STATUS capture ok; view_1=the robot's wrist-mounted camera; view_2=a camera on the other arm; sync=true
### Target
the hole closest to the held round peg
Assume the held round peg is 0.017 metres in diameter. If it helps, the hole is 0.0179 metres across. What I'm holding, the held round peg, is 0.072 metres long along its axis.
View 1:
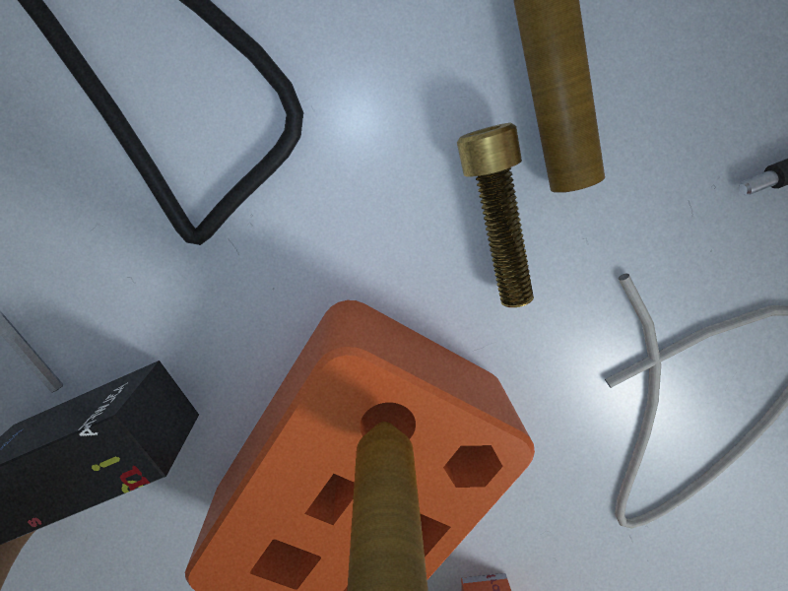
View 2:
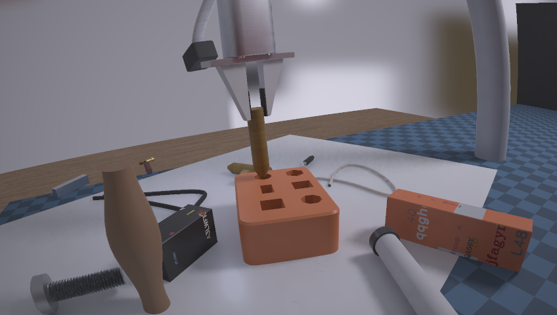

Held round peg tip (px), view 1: [384, 429]
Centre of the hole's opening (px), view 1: [387, 426]
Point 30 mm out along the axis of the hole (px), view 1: [395, 499]
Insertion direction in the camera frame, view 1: [-0.06, -0.37, 0.93]
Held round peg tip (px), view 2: [262, 176]
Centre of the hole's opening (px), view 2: [262, 176]
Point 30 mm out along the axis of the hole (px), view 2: [260, 148]
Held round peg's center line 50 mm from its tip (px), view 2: [257, 130]
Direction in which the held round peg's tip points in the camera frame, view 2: [0.10, 0.94, 0.31]
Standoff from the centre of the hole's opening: 0 mm
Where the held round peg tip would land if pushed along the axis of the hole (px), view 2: [262, 177]
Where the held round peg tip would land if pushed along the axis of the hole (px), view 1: [384, 429]
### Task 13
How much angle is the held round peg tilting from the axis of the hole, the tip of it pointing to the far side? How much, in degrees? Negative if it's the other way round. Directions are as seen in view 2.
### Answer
1
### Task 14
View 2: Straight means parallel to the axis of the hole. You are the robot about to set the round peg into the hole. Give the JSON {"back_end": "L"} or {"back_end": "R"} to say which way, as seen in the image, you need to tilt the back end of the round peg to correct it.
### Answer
{"back_end": "R"}
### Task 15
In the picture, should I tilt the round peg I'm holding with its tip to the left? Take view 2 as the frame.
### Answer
Yes
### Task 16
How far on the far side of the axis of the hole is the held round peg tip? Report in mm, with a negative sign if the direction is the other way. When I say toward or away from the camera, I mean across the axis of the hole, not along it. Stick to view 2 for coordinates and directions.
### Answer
-2
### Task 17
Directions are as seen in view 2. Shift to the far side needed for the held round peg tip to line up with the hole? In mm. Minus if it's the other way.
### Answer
2
